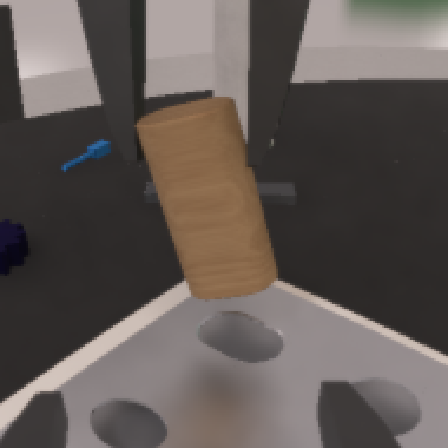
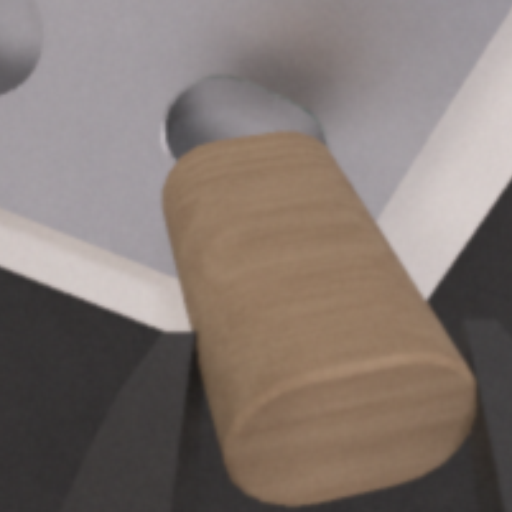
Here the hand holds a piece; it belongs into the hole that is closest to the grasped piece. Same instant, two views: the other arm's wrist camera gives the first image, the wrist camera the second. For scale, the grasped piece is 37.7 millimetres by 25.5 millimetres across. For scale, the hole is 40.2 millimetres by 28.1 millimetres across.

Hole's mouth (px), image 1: [241, 335]
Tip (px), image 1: [233, 283]
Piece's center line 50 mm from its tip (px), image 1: [202, 172]
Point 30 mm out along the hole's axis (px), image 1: [243, 278]
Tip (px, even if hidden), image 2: [250, 189]
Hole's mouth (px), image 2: [245, 144]
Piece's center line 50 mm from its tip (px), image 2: [311, 329]
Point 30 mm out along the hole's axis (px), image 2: [233, 201]
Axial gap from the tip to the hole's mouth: 29 mm
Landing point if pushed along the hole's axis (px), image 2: [259, 136]
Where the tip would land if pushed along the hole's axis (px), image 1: [232, 337]

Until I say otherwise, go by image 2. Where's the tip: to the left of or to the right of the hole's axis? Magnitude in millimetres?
Right, 3 mm

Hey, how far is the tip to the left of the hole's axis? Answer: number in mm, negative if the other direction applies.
-3

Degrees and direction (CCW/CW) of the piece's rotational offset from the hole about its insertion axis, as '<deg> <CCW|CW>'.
28.9 CCW

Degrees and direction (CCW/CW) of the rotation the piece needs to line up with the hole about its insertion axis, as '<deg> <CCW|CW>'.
28.9 CW

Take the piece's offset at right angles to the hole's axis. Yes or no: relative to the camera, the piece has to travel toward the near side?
No

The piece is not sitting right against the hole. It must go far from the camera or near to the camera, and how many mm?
Far from the camera, by 3 mm.

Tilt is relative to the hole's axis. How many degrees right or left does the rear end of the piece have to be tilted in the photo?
15.3° left.

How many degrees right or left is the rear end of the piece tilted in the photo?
15.3° right.

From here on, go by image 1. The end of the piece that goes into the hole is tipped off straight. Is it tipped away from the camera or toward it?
toward
